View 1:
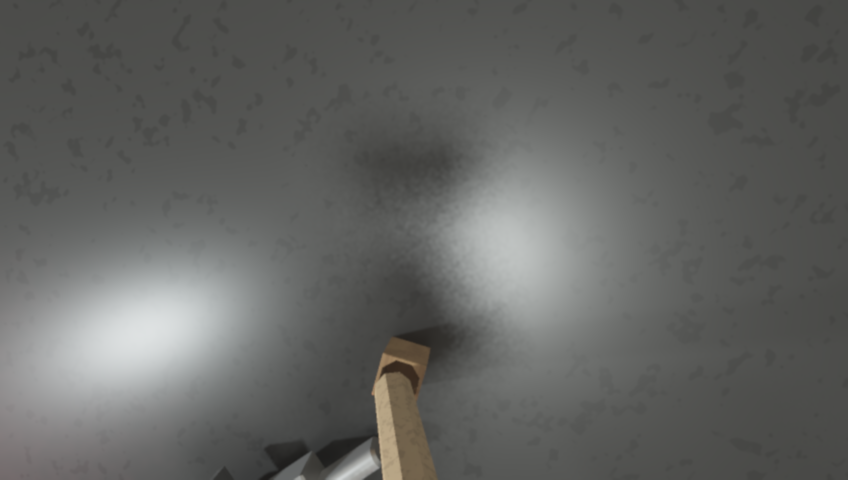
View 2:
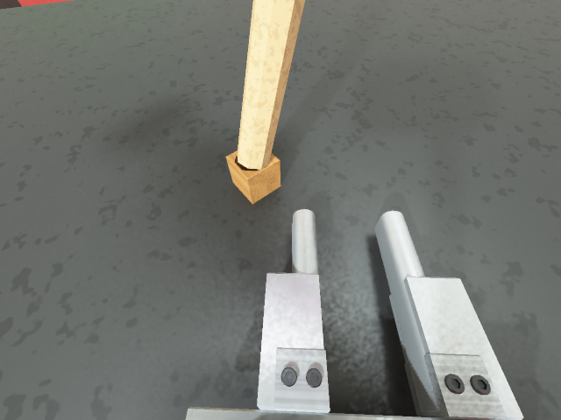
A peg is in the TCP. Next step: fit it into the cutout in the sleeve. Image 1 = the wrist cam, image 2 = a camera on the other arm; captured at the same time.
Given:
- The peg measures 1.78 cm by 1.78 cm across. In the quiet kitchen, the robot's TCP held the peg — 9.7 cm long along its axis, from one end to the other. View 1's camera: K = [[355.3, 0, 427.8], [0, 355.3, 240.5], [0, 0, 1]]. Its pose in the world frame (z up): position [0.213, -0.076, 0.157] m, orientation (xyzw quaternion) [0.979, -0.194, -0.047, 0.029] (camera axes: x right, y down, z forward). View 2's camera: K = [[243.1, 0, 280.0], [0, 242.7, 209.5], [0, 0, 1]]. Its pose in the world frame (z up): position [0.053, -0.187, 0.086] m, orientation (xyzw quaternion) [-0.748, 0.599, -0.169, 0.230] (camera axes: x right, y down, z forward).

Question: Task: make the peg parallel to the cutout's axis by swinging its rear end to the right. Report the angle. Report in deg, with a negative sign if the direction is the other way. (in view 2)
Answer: -15.2

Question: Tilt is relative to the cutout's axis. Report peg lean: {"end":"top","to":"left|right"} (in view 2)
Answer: {"end":"top","to":"right"}

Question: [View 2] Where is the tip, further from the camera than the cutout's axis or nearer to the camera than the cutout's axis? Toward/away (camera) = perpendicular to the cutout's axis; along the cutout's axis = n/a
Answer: Nearer

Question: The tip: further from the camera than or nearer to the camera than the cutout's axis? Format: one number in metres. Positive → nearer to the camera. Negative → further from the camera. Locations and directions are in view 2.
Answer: 0.004

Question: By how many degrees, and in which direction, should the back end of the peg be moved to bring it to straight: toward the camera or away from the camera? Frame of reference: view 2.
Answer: 7.9°, toward the camera

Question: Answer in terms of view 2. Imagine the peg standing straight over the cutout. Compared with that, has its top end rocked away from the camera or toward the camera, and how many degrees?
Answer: Away from the camera, 7.9 degrees.
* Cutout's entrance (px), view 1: [398, 380]
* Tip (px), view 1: [392, 389]
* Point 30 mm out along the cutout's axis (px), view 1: [387, 413]
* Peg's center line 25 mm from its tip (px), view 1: [398, 420]
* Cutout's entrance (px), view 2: [252, 158]
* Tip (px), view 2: [252, 159]
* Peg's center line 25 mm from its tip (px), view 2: [259, 119]
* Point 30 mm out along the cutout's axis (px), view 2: [245, 114]
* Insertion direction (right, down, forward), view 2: [0.02, 0.55, 0.84]
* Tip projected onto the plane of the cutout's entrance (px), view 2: [253, 162]
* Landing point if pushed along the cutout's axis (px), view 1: [393, 386]
